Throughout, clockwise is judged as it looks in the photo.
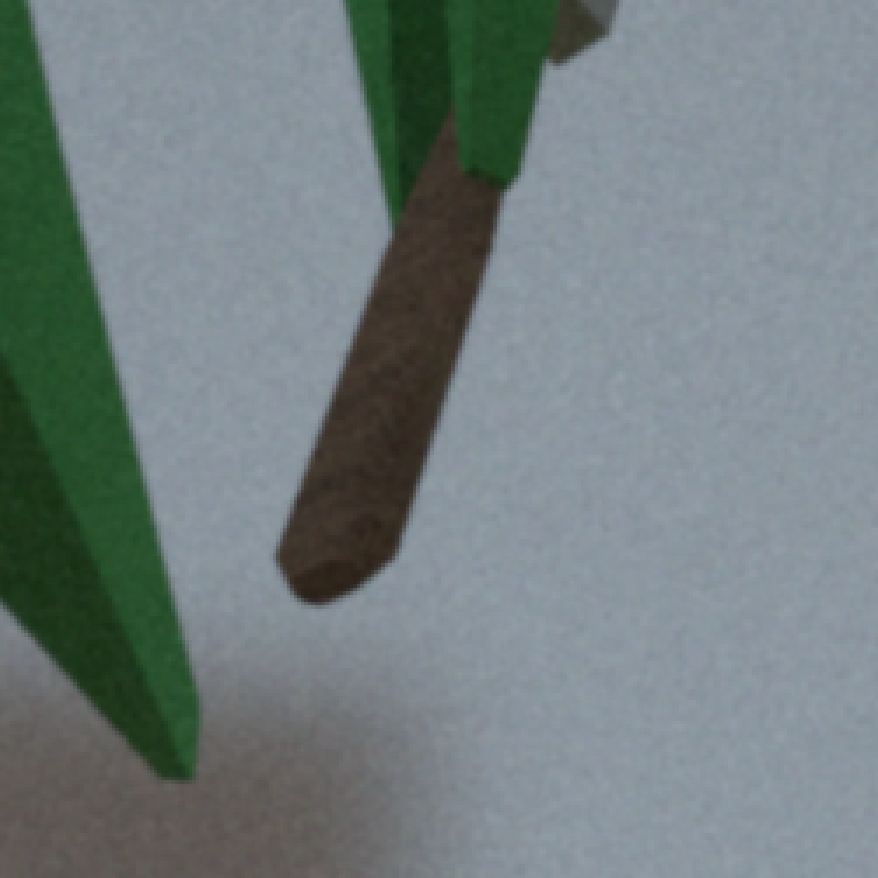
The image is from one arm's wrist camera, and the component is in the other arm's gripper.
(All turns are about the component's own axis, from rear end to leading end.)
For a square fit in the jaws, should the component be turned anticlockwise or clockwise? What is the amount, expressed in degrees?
anticlockwise, 15 degrees

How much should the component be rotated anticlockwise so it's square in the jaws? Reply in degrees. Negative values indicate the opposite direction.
15
